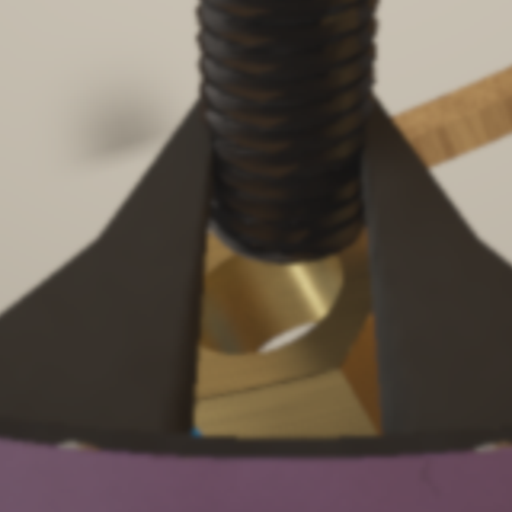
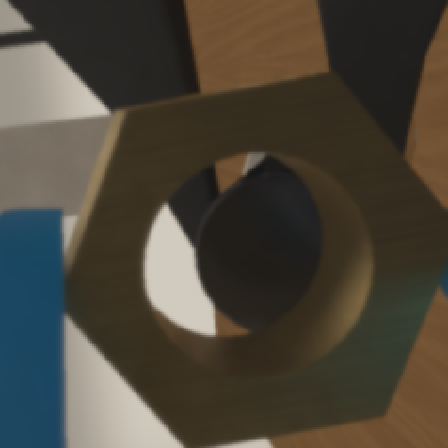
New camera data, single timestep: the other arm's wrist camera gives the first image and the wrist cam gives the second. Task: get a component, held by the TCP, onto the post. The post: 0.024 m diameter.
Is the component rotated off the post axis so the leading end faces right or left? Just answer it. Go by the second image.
Left
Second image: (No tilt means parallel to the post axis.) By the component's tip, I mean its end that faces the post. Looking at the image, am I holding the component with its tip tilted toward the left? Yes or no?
Yes
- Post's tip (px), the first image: [287, 216]
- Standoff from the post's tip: 11.1 mm
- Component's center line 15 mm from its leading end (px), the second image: [249, 259]
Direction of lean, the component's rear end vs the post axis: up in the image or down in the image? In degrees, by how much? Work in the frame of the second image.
5° up
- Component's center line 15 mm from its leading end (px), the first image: [298, 356]
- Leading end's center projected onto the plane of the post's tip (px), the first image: [260, 239]
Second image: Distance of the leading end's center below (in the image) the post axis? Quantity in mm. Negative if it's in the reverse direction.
-4.4
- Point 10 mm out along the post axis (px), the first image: [287, 265]
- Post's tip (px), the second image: [275, 258]
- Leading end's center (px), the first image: [261, 293]
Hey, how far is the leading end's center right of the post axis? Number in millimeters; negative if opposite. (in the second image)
-4.7
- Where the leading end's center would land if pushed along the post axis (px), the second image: [242, 225]
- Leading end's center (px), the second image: [226, 242]
